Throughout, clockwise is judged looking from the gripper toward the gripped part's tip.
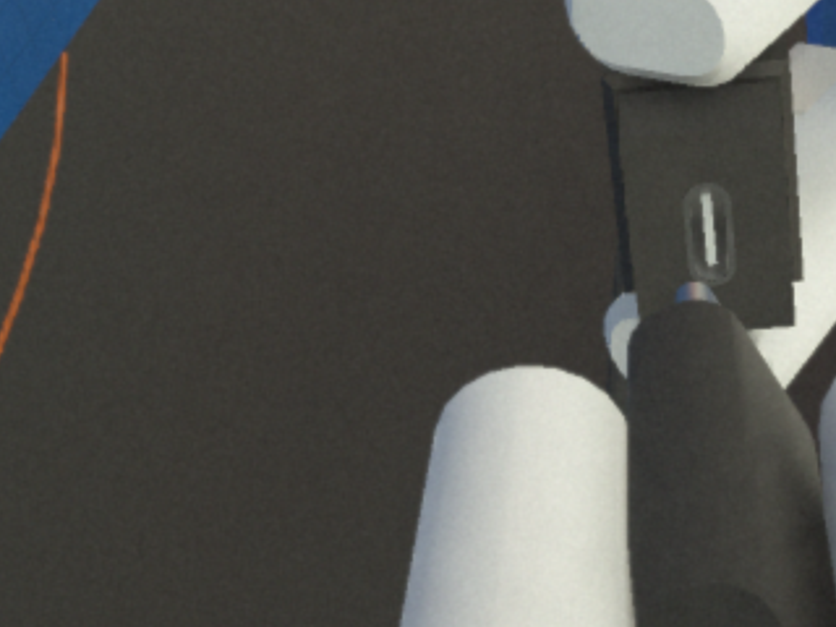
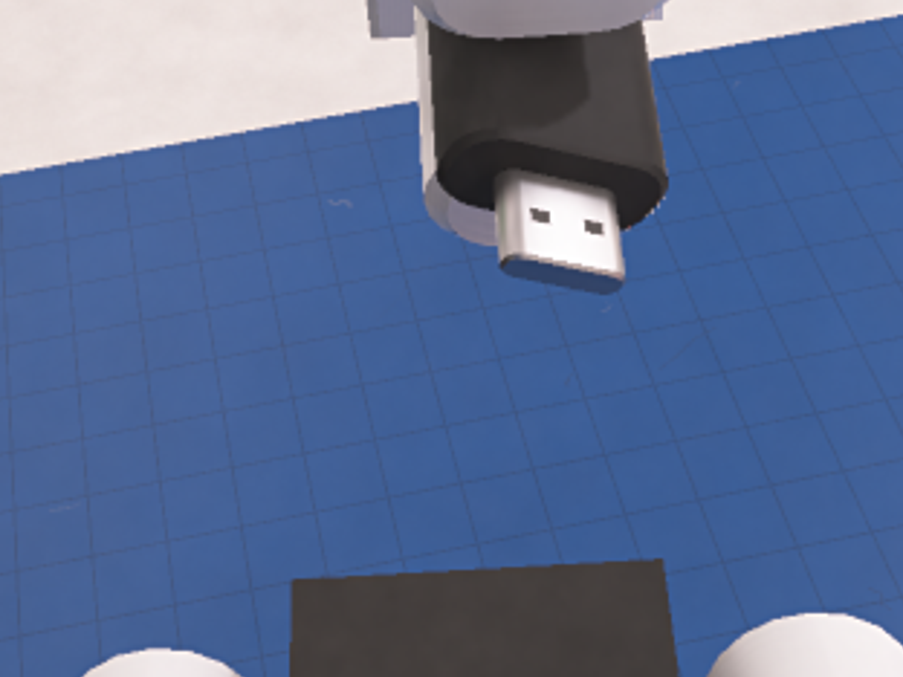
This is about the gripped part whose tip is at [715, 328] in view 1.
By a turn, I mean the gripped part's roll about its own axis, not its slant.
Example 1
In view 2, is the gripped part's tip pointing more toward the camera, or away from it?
toward
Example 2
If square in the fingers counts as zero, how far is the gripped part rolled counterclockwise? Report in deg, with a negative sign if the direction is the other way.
24
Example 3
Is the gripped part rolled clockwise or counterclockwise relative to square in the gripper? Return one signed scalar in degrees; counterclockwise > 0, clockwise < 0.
24
